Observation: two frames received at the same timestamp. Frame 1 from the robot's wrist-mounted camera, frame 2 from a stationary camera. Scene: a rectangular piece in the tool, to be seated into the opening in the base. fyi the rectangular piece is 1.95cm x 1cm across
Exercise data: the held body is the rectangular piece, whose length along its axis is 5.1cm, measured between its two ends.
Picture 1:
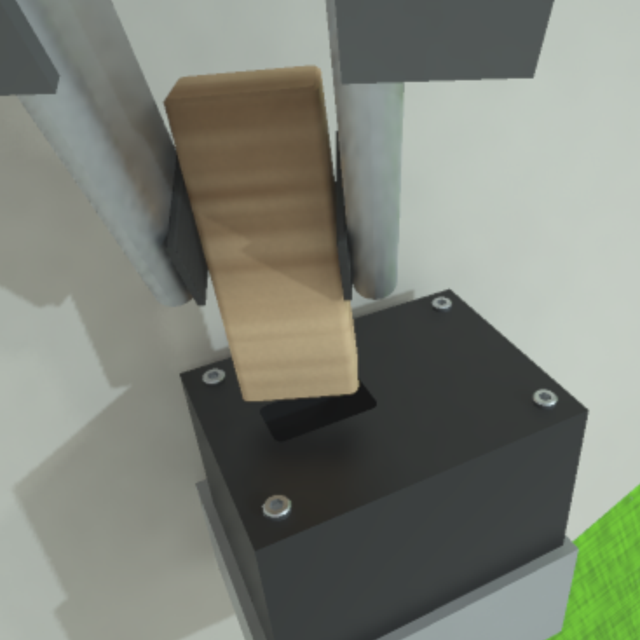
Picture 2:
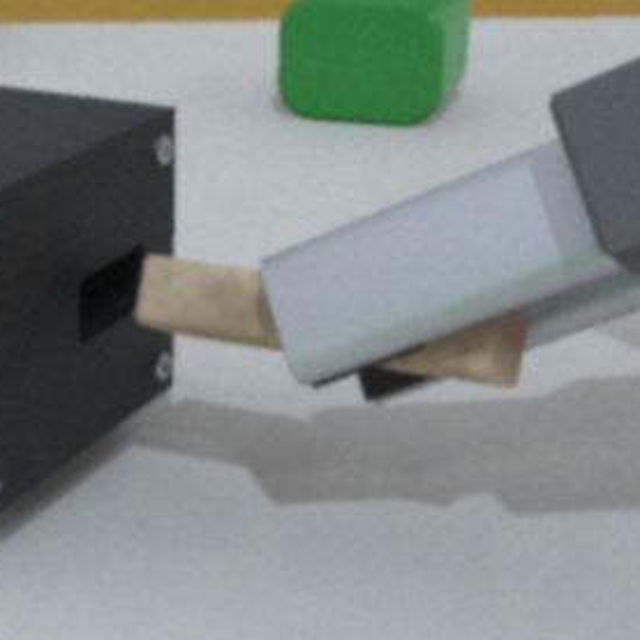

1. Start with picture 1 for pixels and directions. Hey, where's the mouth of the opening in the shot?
[318, 407]
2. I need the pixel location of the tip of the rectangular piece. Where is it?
[302, 379]
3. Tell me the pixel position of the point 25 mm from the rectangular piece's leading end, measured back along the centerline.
[278, 256]
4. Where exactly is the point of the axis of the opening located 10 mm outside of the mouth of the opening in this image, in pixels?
[313, 363]
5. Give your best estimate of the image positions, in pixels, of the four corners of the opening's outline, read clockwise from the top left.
[257, 408], [355, 374], [380, 406], [276, 444]
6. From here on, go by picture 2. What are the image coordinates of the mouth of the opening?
[112, 293]
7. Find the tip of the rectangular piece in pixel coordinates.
[164, 296]
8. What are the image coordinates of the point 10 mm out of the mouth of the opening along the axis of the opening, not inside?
[171, 304]
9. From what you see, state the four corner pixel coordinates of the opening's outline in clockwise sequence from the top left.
[78, 280], [144, 242], [143, 305], [79, 346]
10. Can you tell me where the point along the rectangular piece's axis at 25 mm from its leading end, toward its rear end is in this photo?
[324, 320]
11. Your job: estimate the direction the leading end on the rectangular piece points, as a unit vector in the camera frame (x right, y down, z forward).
[-0.87, -0.16, 0.46]
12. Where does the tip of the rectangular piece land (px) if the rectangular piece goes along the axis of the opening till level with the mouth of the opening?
[120, 288]
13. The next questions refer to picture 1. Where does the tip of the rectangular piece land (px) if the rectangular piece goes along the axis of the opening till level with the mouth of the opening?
[306, 412]
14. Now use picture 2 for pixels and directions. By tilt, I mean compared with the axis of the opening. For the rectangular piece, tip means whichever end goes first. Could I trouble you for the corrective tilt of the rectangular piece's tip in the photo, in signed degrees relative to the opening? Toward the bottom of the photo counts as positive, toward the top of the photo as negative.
-2°
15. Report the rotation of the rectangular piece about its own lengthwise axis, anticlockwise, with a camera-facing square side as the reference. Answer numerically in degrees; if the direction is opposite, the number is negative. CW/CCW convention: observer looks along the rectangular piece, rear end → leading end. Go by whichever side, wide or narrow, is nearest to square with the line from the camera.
-4
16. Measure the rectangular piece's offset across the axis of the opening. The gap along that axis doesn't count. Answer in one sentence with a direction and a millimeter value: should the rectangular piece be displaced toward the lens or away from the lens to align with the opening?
It should be displaced 2.2 mm toward the lens.
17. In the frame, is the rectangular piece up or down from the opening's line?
It's up from the line in the frame.
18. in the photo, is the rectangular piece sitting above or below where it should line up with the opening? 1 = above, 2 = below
1
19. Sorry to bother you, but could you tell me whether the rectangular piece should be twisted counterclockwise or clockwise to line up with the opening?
Counterclockwise
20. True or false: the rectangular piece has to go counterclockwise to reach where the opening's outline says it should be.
True.
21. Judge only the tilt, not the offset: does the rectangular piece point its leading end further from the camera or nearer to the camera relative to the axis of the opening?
nearer
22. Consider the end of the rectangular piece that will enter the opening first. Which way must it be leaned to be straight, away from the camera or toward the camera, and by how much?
Away from the camera, 3°
